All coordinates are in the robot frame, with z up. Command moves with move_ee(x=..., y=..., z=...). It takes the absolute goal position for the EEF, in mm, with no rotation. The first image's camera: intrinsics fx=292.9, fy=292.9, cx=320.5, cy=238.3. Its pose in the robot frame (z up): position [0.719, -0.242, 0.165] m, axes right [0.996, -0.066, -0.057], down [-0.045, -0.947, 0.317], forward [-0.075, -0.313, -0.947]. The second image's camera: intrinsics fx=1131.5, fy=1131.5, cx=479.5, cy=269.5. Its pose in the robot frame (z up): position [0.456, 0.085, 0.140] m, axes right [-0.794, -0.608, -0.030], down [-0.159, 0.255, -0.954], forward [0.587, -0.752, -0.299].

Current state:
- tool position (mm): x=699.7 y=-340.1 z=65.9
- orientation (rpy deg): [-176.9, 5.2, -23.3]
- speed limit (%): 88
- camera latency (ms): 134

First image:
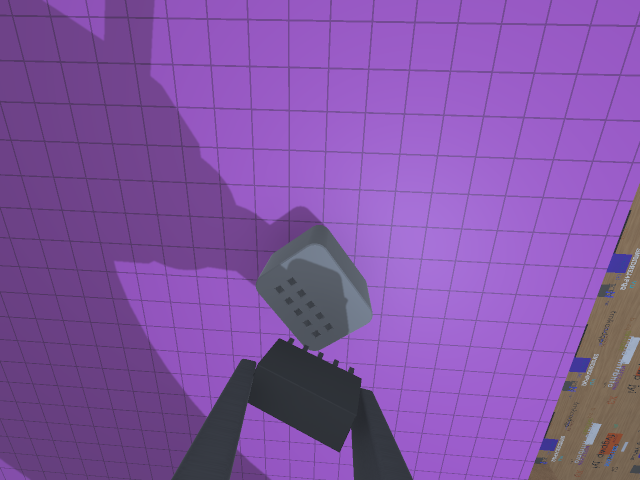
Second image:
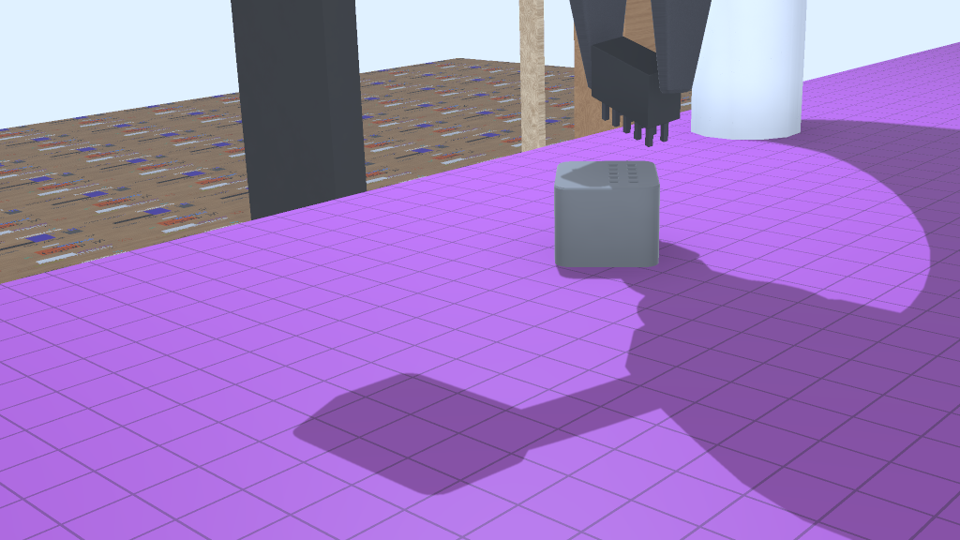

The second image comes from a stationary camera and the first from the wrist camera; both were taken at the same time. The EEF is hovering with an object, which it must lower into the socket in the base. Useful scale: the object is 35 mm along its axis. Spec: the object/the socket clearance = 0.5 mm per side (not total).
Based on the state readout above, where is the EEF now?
x=699.7 y=-340.1 z=65.9
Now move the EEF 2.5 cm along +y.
move_ee(x=699.7, y=-315.1, z=65.9)
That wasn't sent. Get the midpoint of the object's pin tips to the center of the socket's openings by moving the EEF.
move_ee(x=693.0, y=-319.4, z=51.2)
